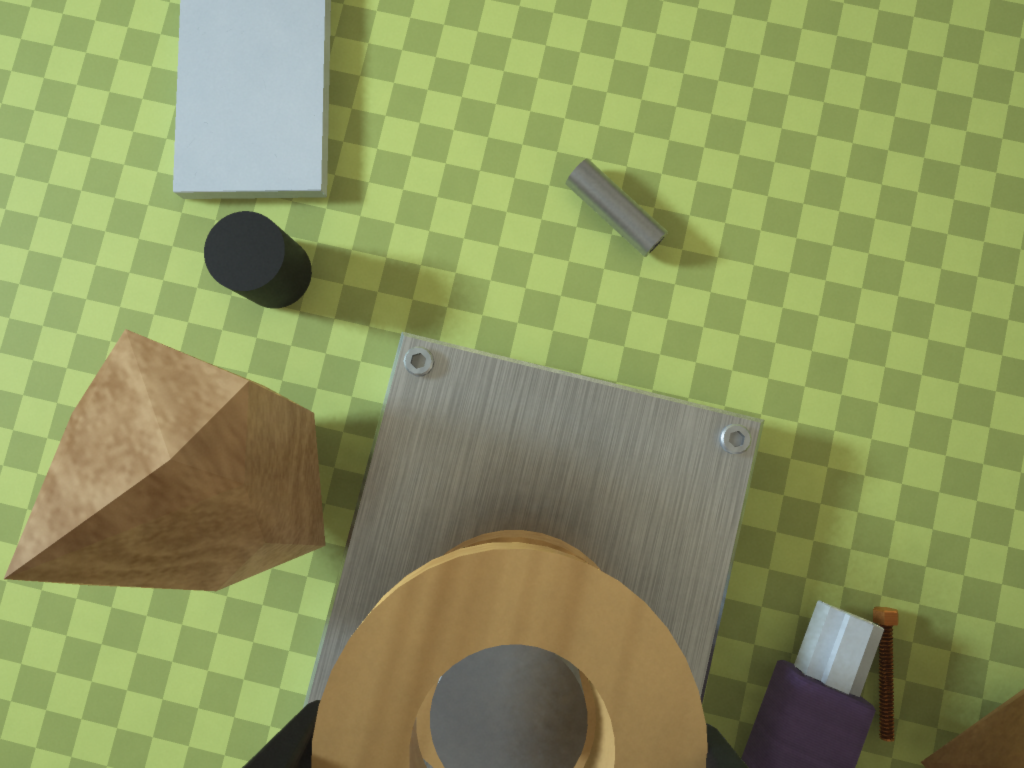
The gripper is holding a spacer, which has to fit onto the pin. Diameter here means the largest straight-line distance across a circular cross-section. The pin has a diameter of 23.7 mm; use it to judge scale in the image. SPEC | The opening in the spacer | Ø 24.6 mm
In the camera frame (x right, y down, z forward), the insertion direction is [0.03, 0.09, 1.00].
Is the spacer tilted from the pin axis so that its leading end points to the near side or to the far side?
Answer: Far side
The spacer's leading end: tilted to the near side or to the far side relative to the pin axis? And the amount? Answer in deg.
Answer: Far side, 4°
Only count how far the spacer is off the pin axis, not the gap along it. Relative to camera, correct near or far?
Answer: Far
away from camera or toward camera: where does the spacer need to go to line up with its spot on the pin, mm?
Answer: away from camera, 3.6 mm
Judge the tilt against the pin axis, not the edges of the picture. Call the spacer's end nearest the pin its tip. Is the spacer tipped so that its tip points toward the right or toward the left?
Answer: Its tip points toward the left.
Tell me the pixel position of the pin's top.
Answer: (508, 719)
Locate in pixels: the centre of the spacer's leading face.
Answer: (506, 718)
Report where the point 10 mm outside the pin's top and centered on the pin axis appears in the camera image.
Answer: (506, 746)
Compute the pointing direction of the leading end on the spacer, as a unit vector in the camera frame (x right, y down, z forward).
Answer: [-0.07, 0.15, 0.99]
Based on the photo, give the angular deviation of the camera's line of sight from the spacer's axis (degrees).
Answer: 16°
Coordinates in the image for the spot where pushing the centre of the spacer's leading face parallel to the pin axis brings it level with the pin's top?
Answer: (508, 694)
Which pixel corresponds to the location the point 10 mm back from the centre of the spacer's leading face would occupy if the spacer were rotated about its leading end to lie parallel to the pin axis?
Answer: (504, 748)
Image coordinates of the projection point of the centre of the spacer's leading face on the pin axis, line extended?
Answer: (506, 746)
